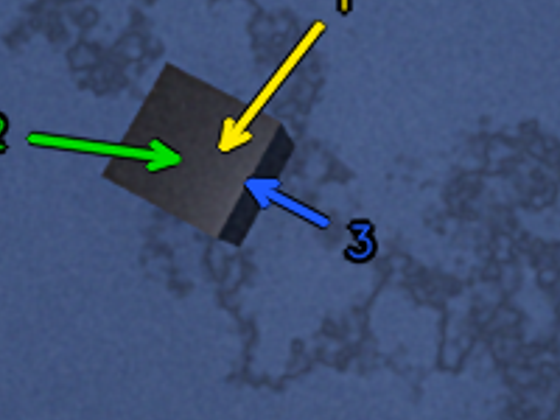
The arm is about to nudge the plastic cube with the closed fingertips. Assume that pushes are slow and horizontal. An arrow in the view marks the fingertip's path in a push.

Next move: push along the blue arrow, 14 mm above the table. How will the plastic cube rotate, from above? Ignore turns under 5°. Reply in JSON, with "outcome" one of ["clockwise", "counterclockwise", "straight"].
{"outcome": "straight"}
